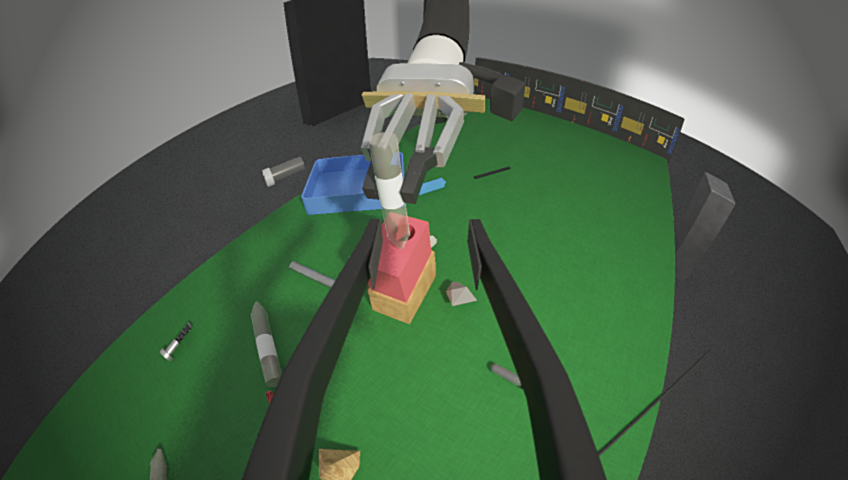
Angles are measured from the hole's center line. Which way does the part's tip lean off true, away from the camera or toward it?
Toward
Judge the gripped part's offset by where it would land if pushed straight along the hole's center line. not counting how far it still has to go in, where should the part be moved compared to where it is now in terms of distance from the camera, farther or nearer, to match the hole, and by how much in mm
farther, 17.6 mm
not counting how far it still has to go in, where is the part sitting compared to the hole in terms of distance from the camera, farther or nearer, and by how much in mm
nearer, 17.6 mm
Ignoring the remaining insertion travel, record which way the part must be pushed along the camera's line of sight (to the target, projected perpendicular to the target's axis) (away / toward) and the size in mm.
Away, 17.6 mm
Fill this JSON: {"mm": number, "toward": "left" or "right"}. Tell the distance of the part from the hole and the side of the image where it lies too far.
{"mm": 6.4, "toward": "left"}
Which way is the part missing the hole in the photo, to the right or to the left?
It's missing it to the left.
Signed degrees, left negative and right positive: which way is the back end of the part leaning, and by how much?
+2°
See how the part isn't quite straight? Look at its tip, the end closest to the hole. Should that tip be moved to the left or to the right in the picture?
Right
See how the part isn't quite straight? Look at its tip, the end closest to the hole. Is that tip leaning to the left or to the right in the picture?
Left
